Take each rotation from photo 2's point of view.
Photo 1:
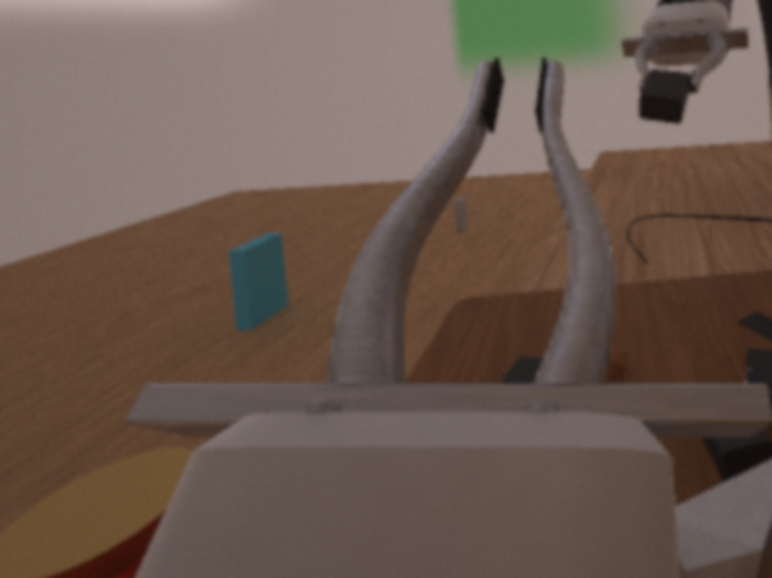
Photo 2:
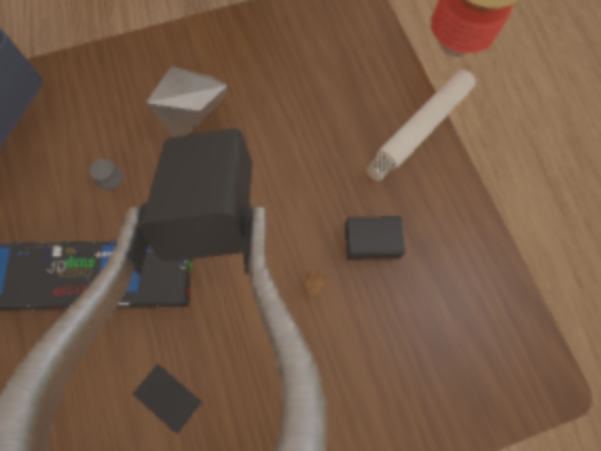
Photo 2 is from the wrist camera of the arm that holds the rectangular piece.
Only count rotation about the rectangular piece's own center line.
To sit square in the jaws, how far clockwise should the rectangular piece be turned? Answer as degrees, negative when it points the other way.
11

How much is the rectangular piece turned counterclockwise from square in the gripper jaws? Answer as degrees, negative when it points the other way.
11
